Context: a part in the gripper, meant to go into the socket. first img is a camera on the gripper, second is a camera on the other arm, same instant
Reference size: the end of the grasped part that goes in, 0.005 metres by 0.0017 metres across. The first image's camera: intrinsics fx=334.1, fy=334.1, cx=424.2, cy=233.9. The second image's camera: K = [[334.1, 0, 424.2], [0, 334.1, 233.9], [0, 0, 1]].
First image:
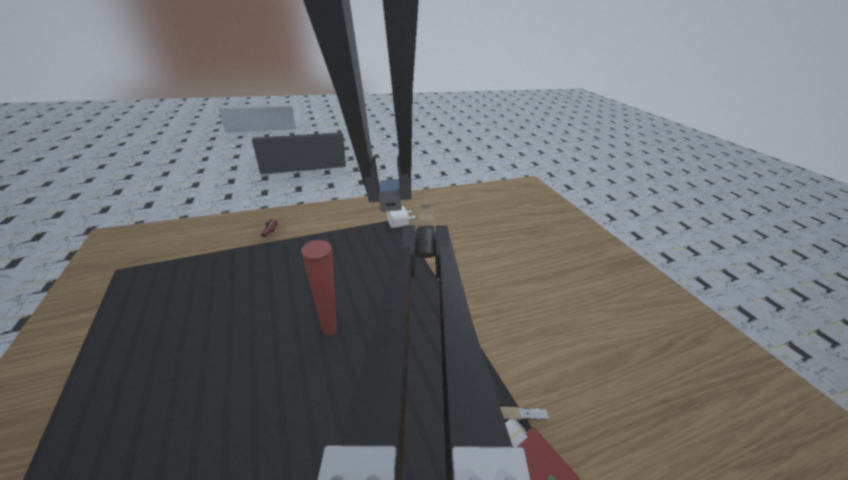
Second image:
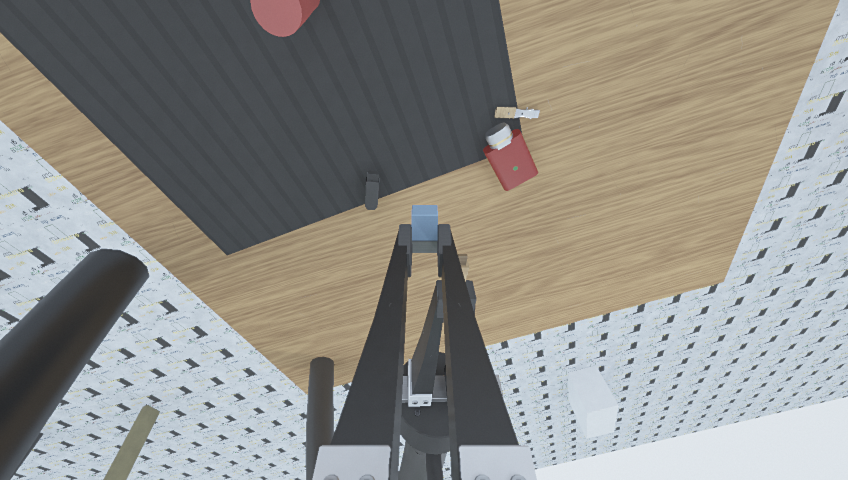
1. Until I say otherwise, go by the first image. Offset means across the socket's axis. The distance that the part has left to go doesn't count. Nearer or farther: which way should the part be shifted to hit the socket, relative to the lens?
Farther

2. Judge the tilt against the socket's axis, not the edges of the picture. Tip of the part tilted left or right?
Right

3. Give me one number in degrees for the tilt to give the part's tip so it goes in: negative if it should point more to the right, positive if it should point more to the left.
+4°

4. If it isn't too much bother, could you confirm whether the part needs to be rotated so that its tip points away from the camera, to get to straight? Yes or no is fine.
Yes

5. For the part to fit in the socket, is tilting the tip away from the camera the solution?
Yes

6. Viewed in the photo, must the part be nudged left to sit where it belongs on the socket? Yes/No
Yes

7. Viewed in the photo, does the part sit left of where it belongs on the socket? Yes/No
No
